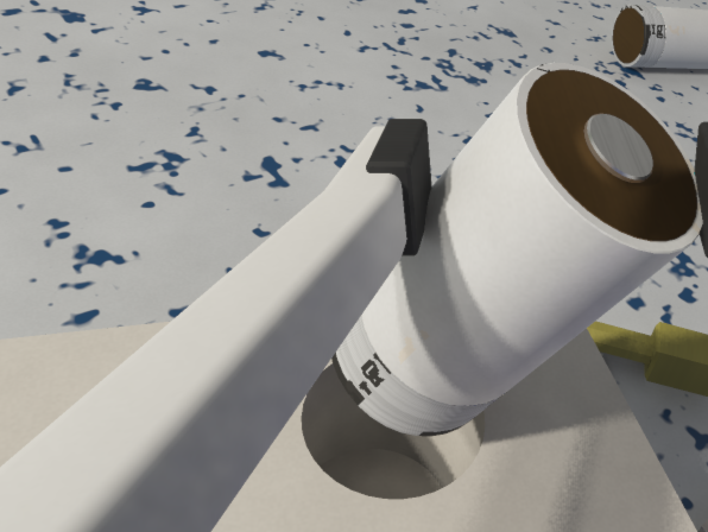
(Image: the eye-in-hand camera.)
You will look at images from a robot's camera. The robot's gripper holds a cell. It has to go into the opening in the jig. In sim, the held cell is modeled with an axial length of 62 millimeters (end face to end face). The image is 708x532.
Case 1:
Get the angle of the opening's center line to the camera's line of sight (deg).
37°
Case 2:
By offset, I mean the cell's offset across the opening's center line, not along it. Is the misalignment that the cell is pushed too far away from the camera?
Yes
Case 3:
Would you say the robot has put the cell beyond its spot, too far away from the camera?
Yes
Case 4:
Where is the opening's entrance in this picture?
x=396, y=415
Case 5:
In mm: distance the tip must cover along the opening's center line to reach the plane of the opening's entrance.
14 mm
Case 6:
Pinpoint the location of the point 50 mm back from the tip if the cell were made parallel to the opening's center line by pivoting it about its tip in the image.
x=469, y=124
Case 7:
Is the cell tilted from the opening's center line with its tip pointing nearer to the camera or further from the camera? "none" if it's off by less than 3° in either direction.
Further
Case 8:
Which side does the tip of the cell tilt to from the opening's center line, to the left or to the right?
Left
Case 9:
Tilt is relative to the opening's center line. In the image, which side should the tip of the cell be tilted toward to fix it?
Right
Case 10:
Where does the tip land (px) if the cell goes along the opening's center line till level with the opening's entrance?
x=402, y=396
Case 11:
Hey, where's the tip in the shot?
x=414, y=348
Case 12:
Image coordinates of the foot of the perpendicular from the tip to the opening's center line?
x=408, y=366
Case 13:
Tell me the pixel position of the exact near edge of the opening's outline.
x=376, y=497
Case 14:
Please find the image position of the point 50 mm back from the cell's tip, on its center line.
x=570, y=194
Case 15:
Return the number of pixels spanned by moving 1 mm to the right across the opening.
5.4
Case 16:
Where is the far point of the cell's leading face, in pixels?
x=435, y=280
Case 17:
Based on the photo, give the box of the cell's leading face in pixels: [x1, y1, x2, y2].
[327, 270, 491, 436]
